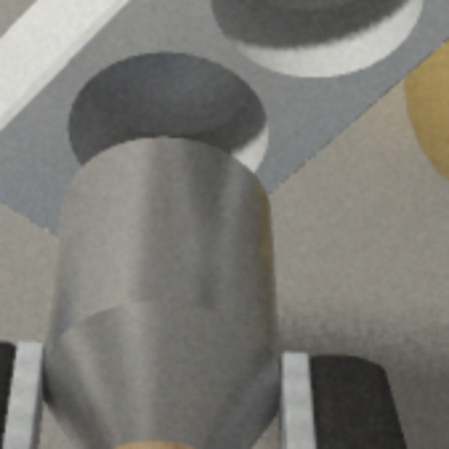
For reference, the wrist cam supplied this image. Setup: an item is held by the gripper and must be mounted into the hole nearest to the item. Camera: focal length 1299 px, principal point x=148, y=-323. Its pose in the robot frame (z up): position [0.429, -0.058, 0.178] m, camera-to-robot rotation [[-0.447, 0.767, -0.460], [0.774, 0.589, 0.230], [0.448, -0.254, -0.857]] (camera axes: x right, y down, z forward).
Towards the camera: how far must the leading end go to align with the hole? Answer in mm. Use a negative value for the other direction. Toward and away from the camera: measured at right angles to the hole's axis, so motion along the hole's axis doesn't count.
0.1
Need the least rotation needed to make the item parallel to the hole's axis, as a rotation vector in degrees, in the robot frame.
[0, 0, 0]
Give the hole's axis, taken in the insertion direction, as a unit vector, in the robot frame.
[-0.75, 0.00, -0.66]
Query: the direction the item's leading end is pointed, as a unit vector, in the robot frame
[-0.75, -0.01, -0.66]
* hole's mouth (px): x=168, y=131
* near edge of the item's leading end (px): x=169, y=137
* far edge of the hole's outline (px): x=165, y=206
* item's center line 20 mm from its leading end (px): x=160, y=415
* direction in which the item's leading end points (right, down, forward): [0.04, -0.41, 0.91]
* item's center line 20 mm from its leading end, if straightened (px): x=159, y=413
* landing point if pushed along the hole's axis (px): x=169, y=132
